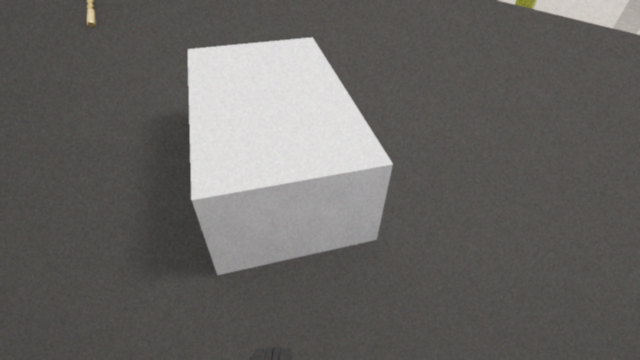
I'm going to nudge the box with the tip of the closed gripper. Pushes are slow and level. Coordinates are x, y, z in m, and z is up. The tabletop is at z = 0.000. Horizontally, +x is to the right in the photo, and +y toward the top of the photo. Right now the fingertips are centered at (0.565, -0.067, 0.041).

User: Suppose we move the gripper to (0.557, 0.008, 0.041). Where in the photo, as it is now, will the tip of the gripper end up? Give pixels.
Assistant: (271, 168)

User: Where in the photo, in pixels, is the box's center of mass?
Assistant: (273, 135)

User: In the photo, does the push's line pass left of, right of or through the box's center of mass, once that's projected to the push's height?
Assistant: Through it

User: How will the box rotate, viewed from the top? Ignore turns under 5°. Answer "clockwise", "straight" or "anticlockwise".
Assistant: straight

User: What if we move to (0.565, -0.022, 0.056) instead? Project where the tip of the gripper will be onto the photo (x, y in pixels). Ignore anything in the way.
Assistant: (283, 196)

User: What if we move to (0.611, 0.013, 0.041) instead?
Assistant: (401, 161)
